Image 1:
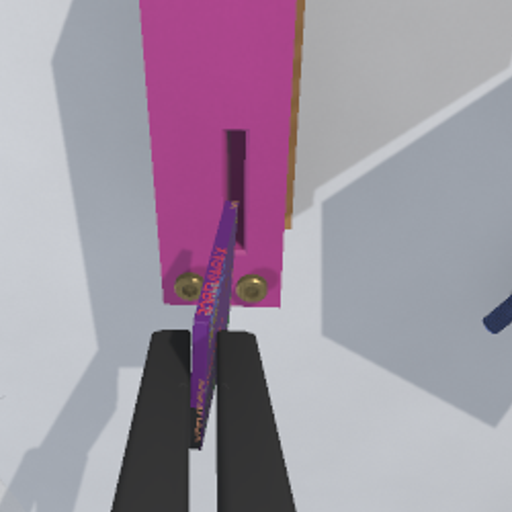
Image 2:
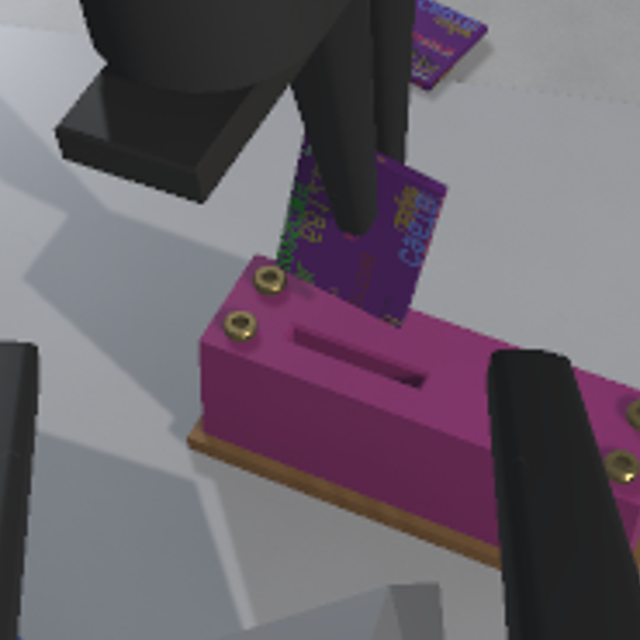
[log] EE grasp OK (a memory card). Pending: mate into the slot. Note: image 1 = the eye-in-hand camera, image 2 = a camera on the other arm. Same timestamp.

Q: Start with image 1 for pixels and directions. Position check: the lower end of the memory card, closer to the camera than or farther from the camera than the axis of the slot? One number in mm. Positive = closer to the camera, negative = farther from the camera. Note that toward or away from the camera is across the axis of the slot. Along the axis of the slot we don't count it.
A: -4.0
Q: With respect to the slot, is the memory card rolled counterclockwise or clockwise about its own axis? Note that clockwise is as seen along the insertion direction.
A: Clockwise
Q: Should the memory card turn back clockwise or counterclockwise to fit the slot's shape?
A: counterclockwise
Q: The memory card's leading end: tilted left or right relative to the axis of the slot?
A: Right
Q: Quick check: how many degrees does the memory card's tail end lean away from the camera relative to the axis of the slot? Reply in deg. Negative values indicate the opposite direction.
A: -7
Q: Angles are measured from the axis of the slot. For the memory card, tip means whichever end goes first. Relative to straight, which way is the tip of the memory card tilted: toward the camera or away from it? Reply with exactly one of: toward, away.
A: away
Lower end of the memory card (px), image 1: (227, 264)
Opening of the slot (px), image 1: (235, 196)
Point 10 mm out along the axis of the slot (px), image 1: (232, 232)
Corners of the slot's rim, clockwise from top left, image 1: (226, 132), (245, 132), (244, 252), (226, 252)
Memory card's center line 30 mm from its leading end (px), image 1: (199, 381)
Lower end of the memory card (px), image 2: (339, 294)
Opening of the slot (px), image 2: (355, 355)
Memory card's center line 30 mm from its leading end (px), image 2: (374, 164)
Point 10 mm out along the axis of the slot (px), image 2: (358, 318)
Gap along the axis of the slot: 13.3 mm
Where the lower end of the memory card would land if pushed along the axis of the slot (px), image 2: (336, 345)
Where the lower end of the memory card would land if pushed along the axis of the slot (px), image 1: (231, 214)
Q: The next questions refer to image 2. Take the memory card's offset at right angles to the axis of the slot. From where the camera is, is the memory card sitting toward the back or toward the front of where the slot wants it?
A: back
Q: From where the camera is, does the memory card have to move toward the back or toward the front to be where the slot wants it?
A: front
